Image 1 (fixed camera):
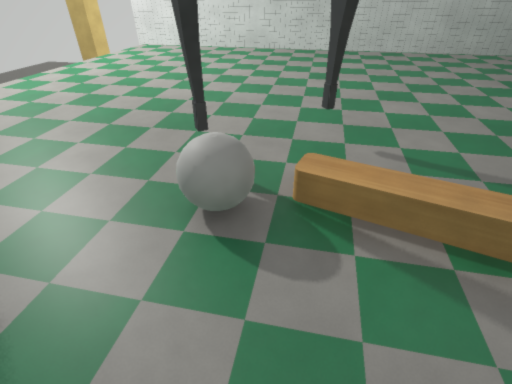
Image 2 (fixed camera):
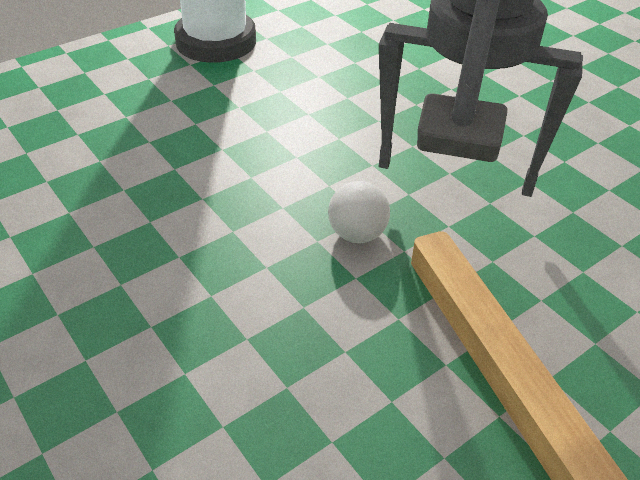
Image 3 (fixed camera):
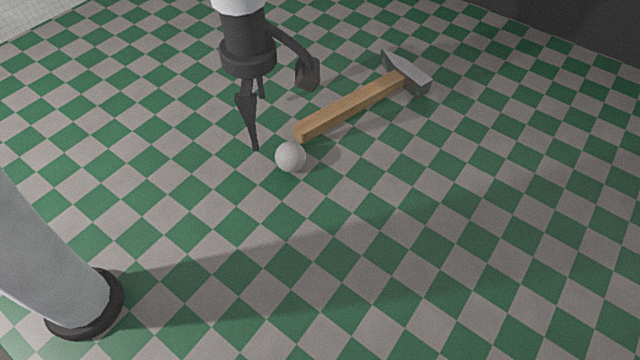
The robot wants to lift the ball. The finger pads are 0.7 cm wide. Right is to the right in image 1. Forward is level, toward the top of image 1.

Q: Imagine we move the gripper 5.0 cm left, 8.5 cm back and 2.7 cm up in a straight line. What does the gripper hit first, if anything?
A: Nothing
